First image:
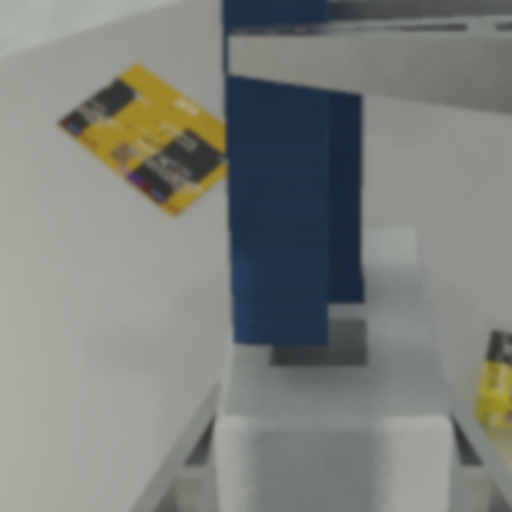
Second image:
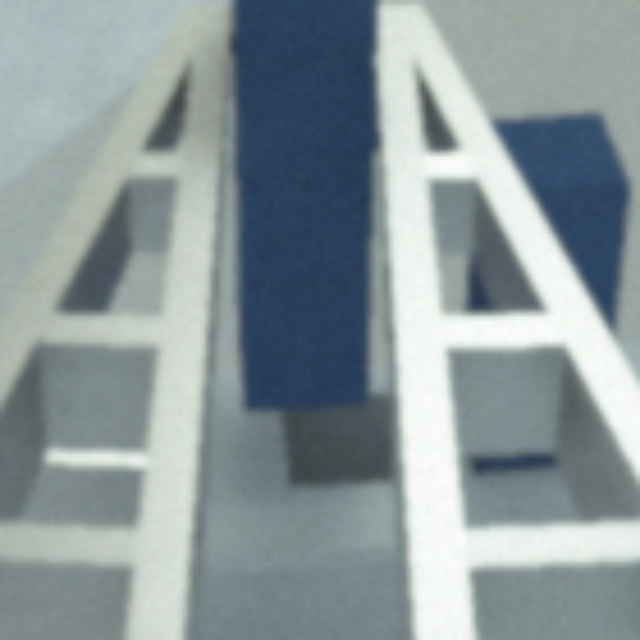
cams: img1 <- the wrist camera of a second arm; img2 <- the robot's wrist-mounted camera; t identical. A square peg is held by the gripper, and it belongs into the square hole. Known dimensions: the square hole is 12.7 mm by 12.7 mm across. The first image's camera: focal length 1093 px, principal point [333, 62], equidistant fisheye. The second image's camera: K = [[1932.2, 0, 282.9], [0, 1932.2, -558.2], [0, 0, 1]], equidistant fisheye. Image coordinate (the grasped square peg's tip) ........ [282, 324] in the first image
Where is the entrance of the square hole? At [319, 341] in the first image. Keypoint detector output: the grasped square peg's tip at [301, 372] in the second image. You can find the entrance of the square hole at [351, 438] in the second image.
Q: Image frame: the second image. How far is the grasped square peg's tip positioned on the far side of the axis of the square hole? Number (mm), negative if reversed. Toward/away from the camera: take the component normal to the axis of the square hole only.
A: 4.1

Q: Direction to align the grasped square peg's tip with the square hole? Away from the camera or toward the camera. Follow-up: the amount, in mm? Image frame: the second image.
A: Toward, 4.1 mm

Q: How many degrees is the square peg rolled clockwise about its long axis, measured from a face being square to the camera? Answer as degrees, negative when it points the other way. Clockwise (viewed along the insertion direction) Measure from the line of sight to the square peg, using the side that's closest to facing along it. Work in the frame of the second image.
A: -5

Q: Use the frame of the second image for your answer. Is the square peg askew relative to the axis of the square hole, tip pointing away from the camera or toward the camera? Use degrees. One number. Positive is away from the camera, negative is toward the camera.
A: 0

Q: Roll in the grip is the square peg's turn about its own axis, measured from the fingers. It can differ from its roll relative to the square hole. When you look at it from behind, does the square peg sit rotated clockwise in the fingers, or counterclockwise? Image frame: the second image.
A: counterclockwise

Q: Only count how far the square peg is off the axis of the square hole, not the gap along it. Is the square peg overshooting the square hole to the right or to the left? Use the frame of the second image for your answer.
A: left

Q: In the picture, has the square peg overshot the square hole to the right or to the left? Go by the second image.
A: It has overshot to the left.
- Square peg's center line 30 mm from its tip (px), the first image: [278, 96]
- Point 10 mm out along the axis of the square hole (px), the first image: [319, 274]
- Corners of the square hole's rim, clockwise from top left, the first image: [273, 318], [366, 318], [369, 366], [268, 366]
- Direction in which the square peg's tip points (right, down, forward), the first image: [0.00, 0.96, 0.26]
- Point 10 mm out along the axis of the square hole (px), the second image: [353, 362]
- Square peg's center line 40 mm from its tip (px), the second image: [302, 23]
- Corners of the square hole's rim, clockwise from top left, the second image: [279, 399], [409, 391], [427, 479], [289, 488]
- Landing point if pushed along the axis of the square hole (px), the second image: [301, 410]
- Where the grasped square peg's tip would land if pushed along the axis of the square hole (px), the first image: [283, 358]
